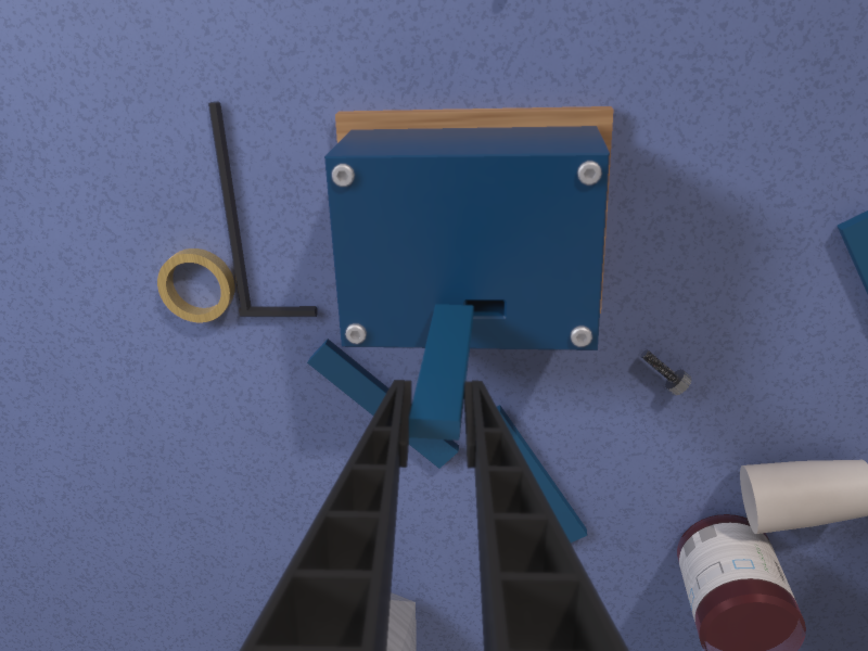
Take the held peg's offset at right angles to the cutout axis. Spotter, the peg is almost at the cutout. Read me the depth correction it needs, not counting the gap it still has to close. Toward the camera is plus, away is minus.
+1.6 mm

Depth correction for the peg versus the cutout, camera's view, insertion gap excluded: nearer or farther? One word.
nearer

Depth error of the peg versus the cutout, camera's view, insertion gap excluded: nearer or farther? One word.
farther

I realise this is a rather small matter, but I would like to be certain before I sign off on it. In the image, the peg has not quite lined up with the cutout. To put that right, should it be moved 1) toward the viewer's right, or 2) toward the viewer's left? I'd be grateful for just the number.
1
